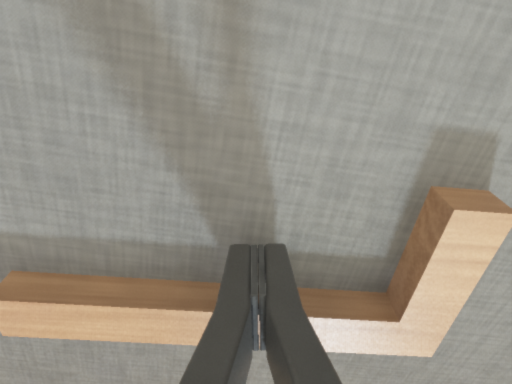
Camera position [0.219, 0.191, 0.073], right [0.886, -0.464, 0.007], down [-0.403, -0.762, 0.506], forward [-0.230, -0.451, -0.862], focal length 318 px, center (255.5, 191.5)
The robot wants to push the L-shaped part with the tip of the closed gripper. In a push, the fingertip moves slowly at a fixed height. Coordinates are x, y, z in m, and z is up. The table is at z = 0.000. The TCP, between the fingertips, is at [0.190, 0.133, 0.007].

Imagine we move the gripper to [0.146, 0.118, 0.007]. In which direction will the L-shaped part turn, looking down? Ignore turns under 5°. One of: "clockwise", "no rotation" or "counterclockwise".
counterclockwise

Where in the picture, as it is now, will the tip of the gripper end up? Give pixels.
[163, 347]

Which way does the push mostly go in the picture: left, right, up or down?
left

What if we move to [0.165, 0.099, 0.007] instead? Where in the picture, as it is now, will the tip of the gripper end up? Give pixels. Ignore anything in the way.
[240, 360]
